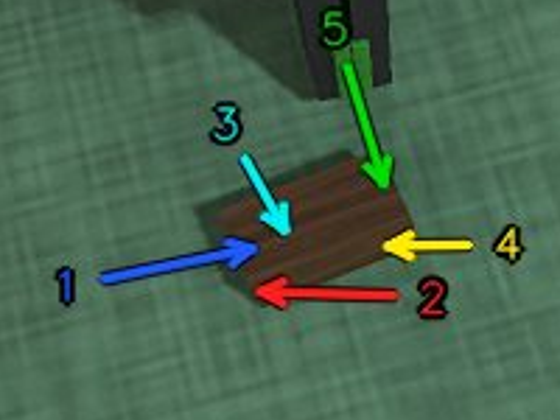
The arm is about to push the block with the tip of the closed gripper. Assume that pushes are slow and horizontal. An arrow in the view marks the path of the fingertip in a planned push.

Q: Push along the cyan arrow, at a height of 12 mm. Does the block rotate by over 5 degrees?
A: Yes.
